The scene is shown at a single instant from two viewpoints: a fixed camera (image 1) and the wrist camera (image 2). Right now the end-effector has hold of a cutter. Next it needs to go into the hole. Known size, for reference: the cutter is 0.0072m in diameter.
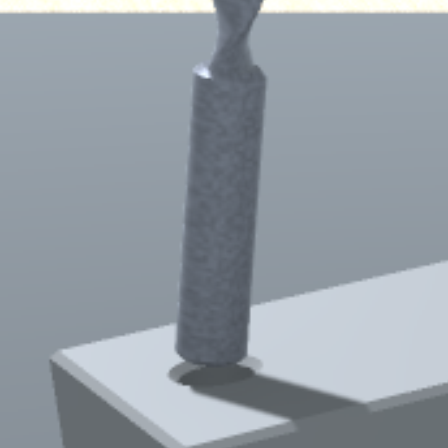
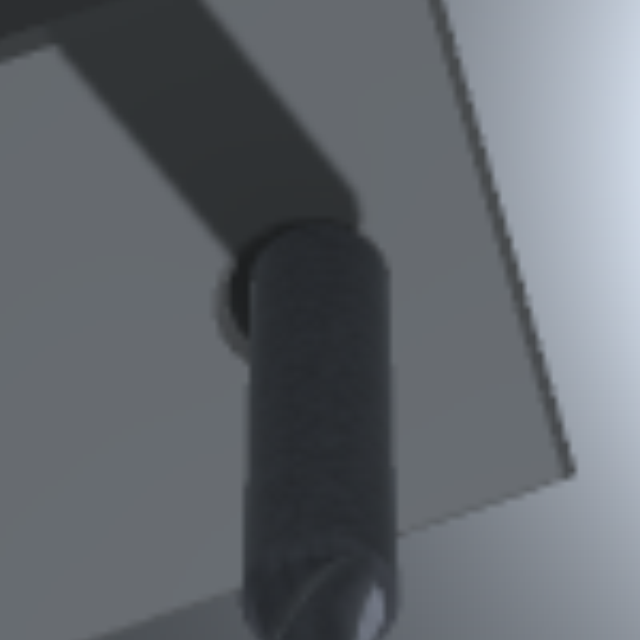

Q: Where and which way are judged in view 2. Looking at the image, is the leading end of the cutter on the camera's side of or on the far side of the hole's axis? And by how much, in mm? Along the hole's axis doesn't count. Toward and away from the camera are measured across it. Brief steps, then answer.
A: View 2: leading end at (320, 278), hole at (303, 297)
View 1: leading end at (210, 358), hole at (215, 370)
Let g be the gap along the axis, d the offset away from view 2's camera, and s the offset to the right in view 2
s ≈ 1.2 mm
In view 2 it looks -0.6 mm out along the axis: 0.51 g + 0.86 d = -0.6
In view 1 it looks 1.2 mm out along the axis: 0.94 g + 0.31 d - 0.13 s = 1.2
Solving: g = 2.1 mm, d = -1.9 mm
=> Camera's side, 1.9 mm

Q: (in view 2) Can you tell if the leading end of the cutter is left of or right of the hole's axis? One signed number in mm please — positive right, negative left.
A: 1.2

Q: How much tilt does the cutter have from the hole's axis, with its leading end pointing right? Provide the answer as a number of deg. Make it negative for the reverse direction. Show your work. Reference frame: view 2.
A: Leading end at (320, 278)
30 mm back along its center line: (320, 602)
If it were straight, that would be at (448, 590)
The difference has a component of 123.2 px left
At about 22.05 px/mm, that's 123.2 / 22.05 = 5.6 mm
Its back end leans asin(5.6 / 30) = 11° that way, so its leading end points right
=> 11
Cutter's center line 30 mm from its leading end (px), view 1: (230, 71)
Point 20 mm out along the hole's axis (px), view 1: (189, 184)
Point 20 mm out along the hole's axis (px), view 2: (381, 494)
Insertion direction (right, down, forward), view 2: [-0.19, -0.45, 0.87]
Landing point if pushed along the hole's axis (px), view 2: (312, 259)
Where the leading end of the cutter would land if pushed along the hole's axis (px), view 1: (213, 377)

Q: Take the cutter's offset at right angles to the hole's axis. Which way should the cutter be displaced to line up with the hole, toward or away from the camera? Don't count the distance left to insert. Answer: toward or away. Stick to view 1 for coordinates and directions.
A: away

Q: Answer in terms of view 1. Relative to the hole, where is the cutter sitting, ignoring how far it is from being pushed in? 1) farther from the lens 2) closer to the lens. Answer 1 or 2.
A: 2
